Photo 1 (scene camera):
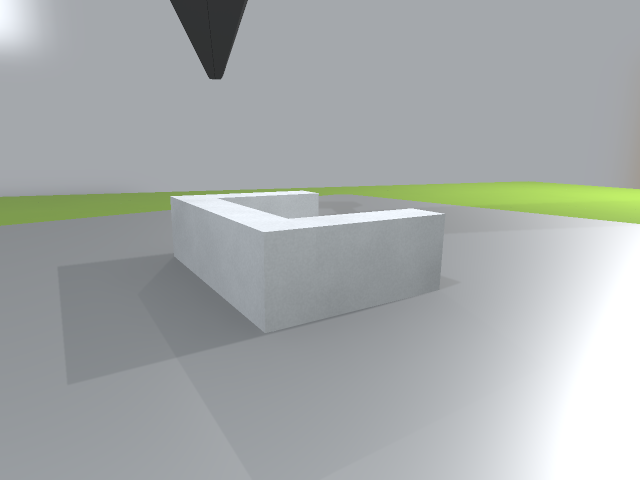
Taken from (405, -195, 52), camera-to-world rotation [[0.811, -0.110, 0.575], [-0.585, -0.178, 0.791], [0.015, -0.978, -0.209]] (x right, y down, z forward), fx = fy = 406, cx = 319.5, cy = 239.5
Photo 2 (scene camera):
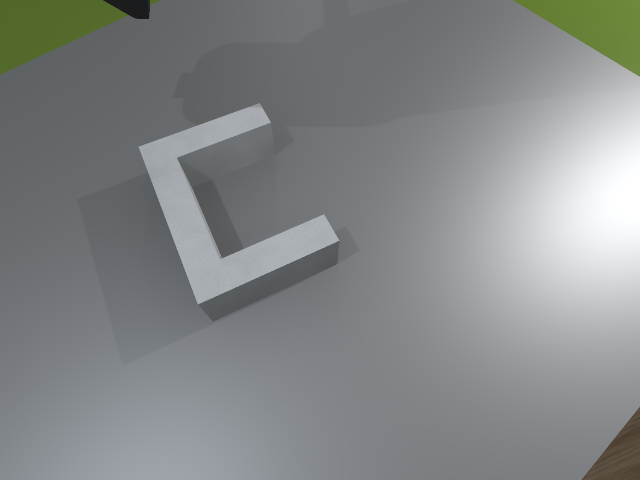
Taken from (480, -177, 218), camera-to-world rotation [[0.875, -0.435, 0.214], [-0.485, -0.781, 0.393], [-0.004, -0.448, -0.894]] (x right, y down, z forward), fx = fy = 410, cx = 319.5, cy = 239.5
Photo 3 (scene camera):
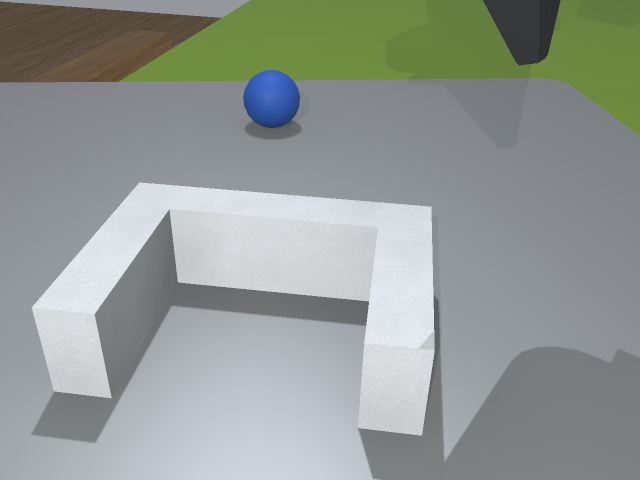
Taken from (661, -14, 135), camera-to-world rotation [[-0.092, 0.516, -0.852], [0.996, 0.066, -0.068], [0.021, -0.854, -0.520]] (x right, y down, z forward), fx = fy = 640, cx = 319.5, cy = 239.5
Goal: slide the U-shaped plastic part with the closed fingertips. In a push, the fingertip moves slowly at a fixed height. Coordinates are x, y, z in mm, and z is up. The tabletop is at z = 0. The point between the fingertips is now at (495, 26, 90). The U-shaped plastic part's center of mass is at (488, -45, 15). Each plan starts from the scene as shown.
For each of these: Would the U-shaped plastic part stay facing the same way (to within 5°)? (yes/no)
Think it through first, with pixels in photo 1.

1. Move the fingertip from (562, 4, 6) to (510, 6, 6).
Center of mass: (271, 240)
Path: (335, 228) to (261, 236)
Looking along the push, its line passes 52 mm right of the center of mass.
Pushing on the right turns it counterclockwise.
Answer: no

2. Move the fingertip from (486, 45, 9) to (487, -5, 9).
Center of mass: (271, 240)
Path: (194, 223) to (231, 237)
Looking along the push, its line passes 1 mm left of the center of mass.
That leaves almost no lever to turn it.
Answer: yes

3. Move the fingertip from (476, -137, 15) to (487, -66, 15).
Center of mass: (271, 240)
Path: (418, 318) to (294, 251)
Looking along the push, its line passes 2 mm right of the center of mass.
That leaves almost no lever to turn it.
Answer: yes

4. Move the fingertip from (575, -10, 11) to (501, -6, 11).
Center of mass: (271, 240)
Path: (365, 221) to (257, 232)
Looking along the push, its line passes 39 mm right of the center of mass.
Pushing on the right turns it counterclockwise.
Answer: no

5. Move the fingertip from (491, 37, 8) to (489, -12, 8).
Center of mass: (271, 240)
Path: (208, 226) to (240, 241)
Looking along the push, its line passes 1 mm right of the center of mass.
That leaves almost no lever to turn it.
Answer: yes
